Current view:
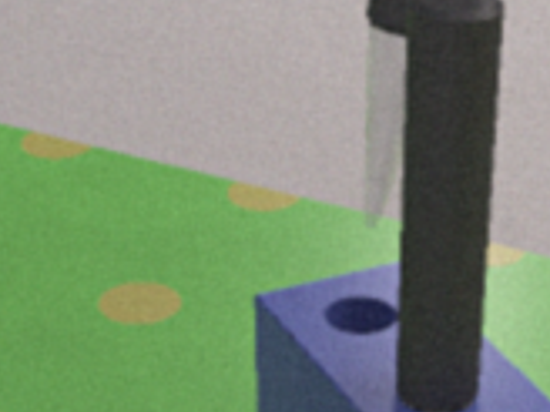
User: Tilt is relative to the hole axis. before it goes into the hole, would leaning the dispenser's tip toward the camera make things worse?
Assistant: yes
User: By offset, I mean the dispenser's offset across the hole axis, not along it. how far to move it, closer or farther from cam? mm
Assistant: farther, 4.7 mm
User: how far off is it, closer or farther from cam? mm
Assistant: closer, 4.7 mm
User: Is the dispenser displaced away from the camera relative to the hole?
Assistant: No
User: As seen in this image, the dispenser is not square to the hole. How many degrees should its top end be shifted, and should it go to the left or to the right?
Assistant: 9 degrees, to the left
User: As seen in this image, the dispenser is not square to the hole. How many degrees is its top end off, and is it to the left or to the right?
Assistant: 9 degrees, to the right
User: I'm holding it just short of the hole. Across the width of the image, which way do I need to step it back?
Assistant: To the left.
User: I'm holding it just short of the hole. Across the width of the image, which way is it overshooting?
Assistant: To the right.
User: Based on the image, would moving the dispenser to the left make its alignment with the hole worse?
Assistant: No
